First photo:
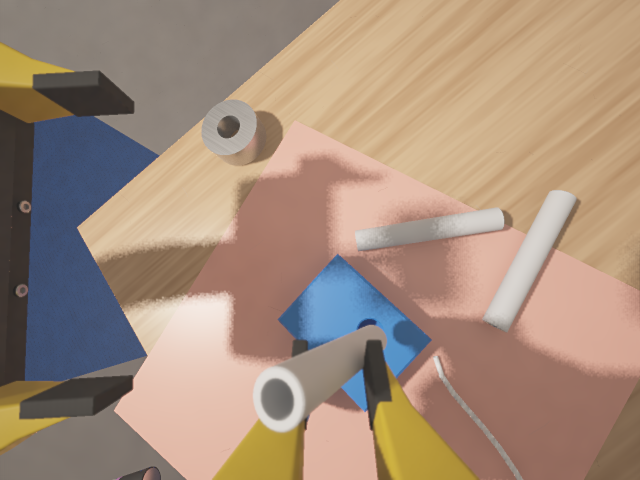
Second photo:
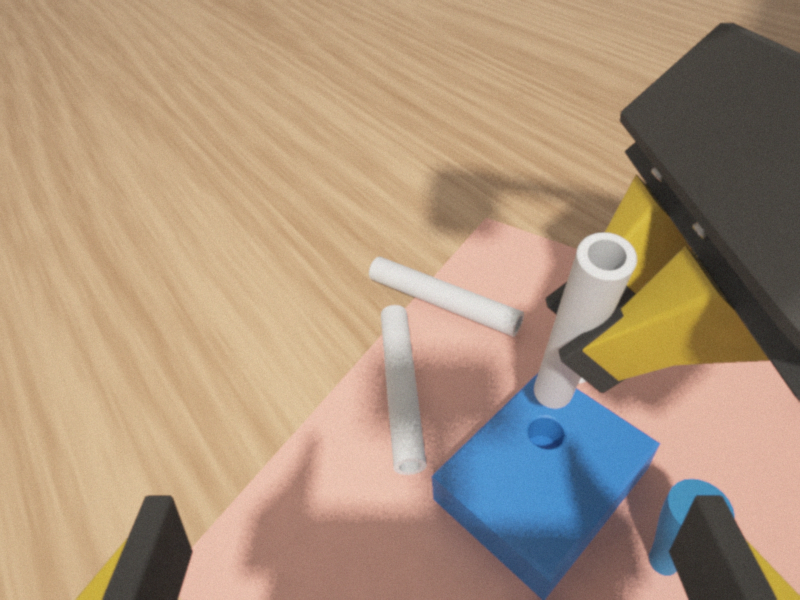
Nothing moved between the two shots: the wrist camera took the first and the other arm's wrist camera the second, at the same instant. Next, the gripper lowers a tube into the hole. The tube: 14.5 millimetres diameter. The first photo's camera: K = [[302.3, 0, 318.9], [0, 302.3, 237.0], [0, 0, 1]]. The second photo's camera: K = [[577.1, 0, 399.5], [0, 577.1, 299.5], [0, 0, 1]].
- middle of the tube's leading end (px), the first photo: [372, 339]
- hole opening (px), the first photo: [370, 332]
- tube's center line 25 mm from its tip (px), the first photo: [358, 348]
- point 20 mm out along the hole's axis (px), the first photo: [369, 337]
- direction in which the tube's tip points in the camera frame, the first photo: [0.41, 0.15, 0.90]
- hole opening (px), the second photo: [546, 431]
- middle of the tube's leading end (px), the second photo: [553, 390]
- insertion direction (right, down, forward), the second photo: [0.07, 0.69, 0.72]
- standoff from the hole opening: 27 mm
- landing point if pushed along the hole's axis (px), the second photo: [545, 427]
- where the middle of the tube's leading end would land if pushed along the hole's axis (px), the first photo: [373, 331]
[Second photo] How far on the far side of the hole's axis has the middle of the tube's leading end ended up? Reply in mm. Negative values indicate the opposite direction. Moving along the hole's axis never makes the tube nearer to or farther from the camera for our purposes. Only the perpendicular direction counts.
2
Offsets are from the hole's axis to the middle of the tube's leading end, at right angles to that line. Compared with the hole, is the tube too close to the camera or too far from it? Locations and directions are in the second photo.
Too far
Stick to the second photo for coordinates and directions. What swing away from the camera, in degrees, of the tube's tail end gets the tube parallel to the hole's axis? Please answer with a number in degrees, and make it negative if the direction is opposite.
13
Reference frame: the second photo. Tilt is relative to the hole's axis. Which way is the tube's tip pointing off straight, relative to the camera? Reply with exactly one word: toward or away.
away
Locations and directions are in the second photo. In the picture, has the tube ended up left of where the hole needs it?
Yes
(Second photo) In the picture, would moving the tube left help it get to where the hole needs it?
No
